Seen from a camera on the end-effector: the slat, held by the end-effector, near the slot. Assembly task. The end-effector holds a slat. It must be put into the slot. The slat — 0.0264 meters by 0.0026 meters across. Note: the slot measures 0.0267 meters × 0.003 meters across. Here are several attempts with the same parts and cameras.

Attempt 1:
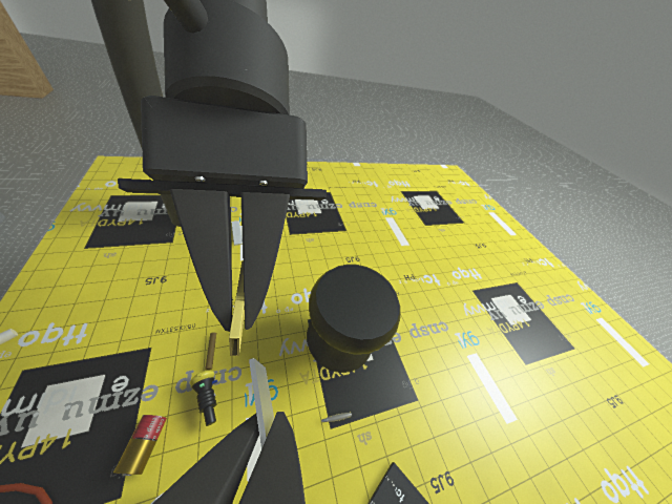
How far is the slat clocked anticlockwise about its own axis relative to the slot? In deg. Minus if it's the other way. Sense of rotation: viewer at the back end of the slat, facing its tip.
18
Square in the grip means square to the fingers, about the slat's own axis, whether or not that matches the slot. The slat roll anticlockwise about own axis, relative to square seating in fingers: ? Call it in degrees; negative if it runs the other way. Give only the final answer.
-1
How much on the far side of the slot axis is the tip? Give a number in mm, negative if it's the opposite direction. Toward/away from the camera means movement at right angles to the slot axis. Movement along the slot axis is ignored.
-5
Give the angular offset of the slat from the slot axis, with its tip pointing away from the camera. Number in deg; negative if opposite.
0
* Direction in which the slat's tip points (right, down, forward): [-0.34, -0.76, 0.55]

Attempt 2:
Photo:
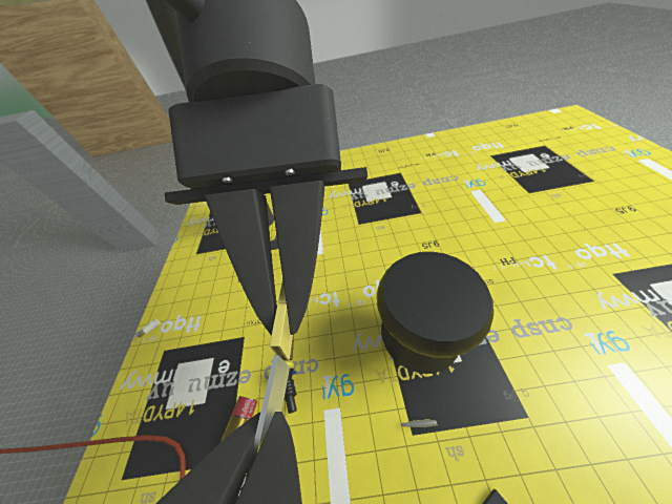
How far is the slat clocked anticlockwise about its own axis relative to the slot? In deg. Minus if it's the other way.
3
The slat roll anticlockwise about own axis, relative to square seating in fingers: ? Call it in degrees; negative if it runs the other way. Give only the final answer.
4
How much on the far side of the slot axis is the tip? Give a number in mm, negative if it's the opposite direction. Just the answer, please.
6
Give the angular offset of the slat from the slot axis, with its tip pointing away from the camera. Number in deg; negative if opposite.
-2
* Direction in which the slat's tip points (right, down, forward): [0.09, -0.79, 0.60]

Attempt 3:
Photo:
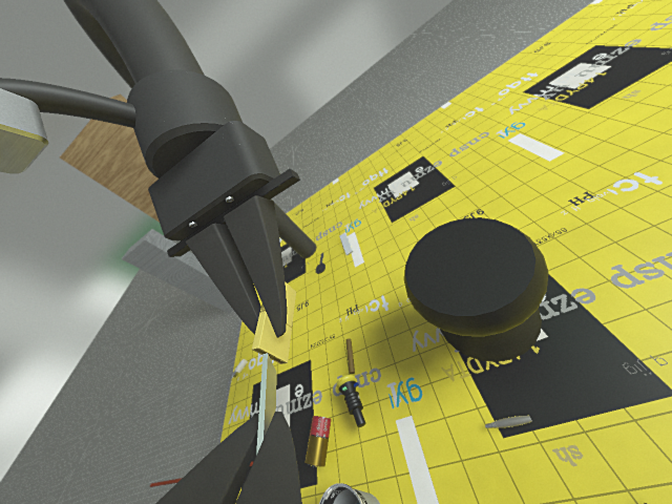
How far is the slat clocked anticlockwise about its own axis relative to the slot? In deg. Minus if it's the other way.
-25
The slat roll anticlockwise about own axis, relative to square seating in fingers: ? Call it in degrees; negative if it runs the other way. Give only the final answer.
0
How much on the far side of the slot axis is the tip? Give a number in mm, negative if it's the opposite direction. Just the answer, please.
-2
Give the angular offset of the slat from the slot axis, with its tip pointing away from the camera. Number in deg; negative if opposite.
7
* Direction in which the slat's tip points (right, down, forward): [-0.16, -0.67, 0.73]

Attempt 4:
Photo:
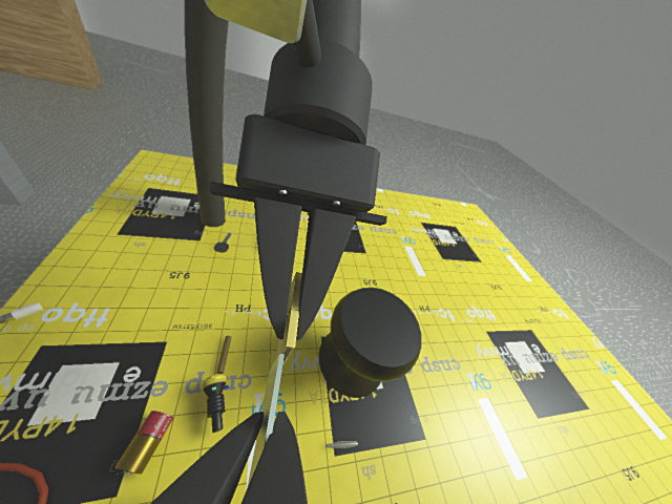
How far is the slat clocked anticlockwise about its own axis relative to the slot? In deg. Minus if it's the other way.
-1
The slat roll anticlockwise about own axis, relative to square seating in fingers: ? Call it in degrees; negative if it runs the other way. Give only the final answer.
-24
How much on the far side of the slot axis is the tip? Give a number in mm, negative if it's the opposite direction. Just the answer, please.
0
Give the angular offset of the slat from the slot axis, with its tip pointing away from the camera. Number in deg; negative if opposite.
2
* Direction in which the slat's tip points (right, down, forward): [0.00, -0.68, 0.73]

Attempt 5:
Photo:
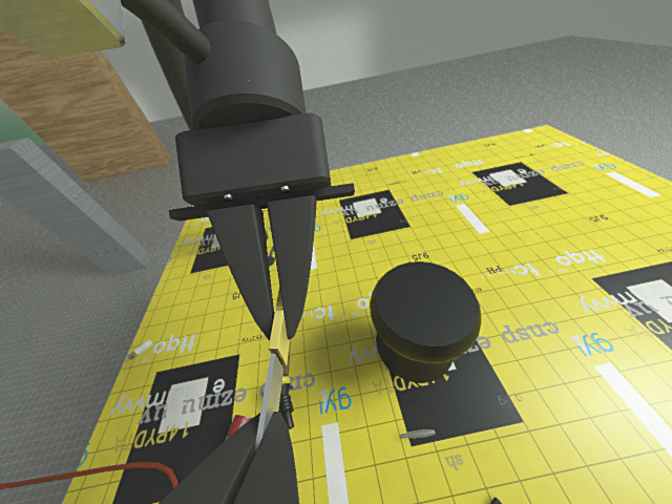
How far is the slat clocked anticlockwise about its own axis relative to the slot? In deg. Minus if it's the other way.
0
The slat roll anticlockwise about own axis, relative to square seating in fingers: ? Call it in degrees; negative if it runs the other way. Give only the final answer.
0
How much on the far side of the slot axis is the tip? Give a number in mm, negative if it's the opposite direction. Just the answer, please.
0
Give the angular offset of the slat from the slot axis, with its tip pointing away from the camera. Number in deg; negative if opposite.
0
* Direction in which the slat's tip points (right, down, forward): [-0.01, -0.74, 0.68]

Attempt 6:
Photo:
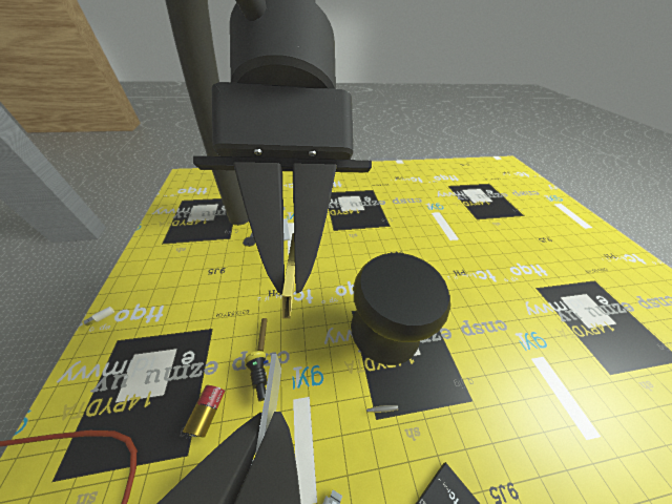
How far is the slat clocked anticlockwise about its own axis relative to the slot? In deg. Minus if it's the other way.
6
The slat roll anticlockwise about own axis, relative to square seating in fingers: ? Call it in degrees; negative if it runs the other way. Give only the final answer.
-5
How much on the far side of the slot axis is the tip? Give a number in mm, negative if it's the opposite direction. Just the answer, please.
11
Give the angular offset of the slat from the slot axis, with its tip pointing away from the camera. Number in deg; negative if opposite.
0
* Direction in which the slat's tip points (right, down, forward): [-0.01, -0.74, 0.68]

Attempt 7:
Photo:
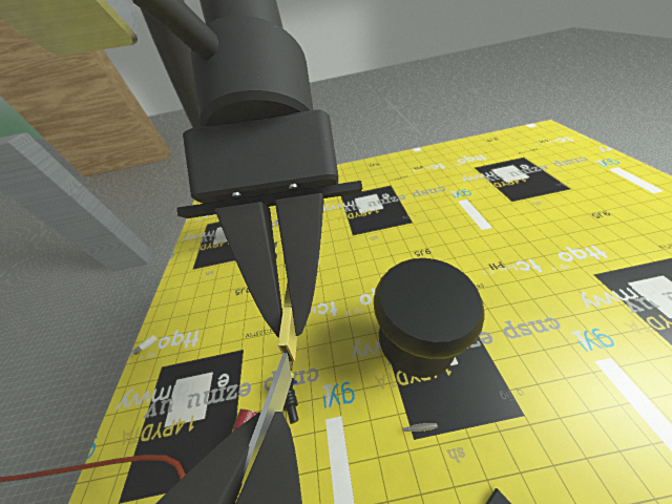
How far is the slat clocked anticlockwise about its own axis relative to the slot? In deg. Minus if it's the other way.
0
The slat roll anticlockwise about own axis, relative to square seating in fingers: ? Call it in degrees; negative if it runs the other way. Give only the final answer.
-1
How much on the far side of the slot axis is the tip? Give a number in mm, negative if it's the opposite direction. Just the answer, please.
7
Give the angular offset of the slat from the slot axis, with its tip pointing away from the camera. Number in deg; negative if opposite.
16
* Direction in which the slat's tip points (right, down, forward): [0.14, -0.51, 0.85]

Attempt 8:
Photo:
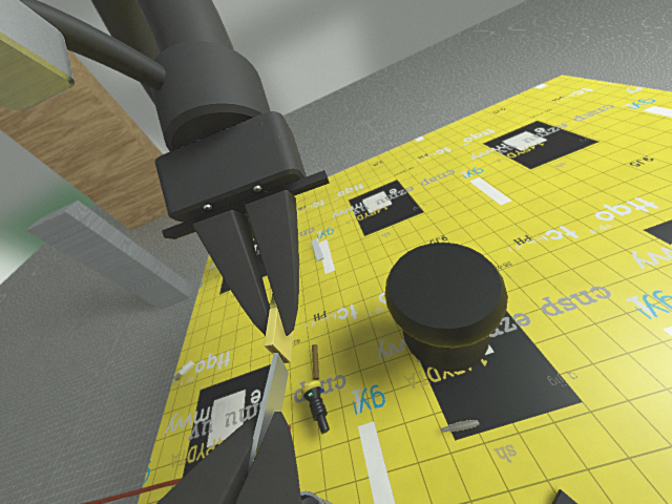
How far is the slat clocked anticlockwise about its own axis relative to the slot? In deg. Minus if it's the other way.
-7
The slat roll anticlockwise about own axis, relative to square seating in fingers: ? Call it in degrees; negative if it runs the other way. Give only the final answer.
4
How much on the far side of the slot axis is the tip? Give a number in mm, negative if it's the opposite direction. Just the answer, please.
4
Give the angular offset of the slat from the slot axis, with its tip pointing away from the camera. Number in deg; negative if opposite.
4
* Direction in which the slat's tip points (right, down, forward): [0.04, -0.65, 0.76]
